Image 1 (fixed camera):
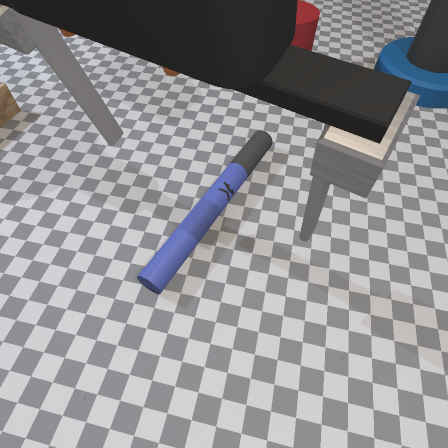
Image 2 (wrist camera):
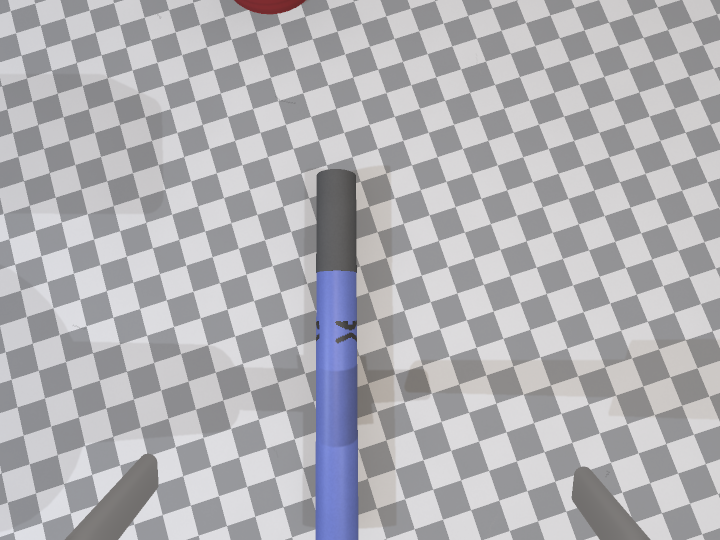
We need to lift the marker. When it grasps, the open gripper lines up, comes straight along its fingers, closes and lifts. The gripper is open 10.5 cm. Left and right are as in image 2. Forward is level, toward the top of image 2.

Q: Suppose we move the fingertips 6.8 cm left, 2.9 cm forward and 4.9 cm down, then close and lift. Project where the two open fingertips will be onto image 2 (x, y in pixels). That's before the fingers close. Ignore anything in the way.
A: (57, 341) and (324, 348)

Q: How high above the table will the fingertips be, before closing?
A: 1.0 cm

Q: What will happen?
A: A finger hits the marker on the way in.
